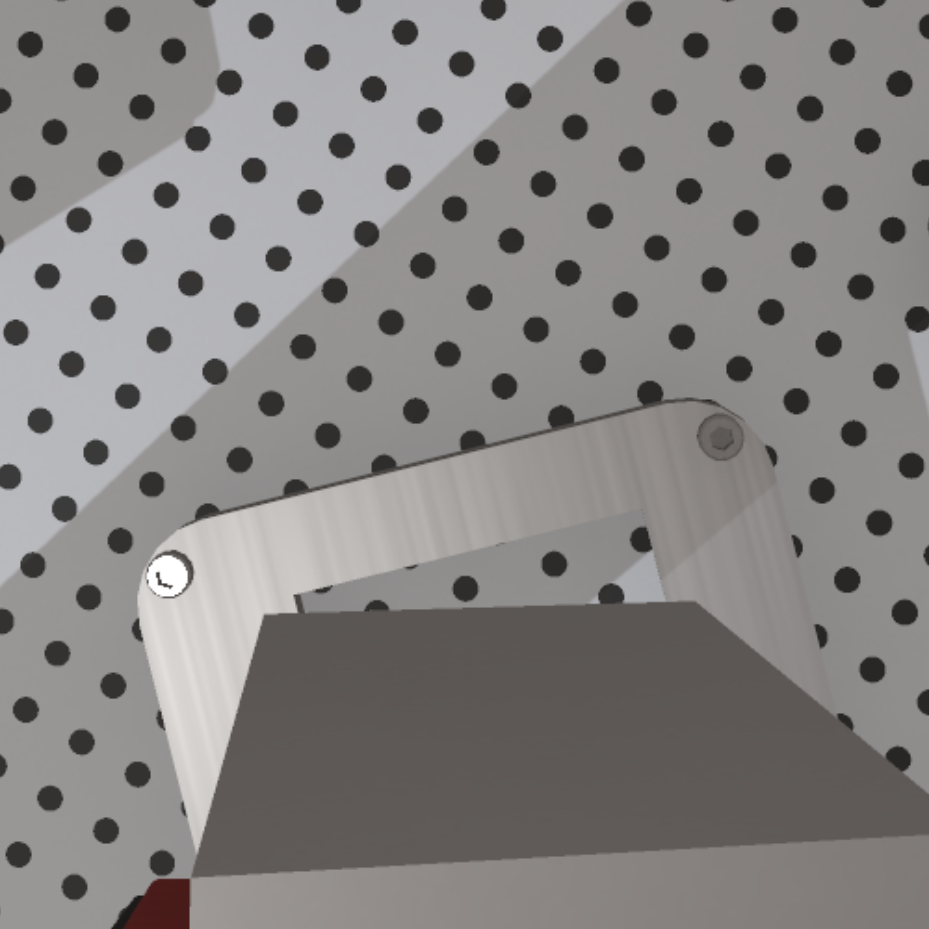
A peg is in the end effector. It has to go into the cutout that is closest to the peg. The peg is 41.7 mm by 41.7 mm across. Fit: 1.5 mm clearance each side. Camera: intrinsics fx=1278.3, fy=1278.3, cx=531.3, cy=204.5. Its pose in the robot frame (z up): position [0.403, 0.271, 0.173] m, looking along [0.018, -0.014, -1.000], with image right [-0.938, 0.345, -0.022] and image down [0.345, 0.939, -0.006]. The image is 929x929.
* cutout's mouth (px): (511, 727)
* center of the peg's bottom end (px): (483, 832)
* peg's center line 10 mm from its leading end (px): (495, 877)
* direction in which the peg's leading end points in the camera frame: [-0.14, 0.08, 0.99]
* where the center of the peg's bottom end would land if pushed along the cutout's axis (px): (501, 687)
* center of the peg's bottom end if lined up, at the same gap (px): (496, 883)

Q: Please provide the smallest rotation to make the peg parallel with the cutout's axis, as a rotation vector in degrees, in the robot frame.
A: [-1, 10, 0]

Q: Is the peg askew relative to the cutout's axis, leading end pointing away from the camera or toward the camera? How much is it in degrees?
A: away, 6°

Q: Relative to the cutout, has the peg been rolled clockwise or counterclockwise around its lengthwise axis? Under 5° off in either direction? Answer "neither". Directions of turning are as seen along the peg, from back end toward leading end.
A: clockwise

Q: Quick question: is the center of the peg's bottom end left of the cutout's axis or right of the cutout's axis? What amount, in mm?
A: left, 1.8 mm

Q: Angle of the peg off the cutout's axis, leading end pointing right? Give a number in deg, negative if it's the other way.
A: -9

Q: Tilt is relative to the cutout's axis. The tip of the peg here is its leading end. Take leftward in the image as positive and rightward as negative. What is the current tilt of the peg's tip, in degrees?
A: 9°

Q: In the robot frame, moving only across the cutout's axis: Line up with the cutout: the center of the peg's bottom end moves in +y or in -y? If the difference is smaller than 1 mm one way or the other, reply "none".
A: +y

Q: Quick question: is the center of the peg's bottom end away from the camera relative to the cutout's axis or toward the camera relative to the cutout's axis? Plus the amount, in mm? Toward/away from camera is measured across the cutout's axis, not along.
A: toward, 4.7 mm

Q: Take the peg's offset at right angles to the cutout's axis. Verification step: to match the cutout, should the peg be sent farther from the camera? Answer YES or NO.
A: YES

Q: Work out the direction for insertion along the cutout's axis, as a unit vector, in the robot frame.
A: [0.00, 0.00, -1.00]
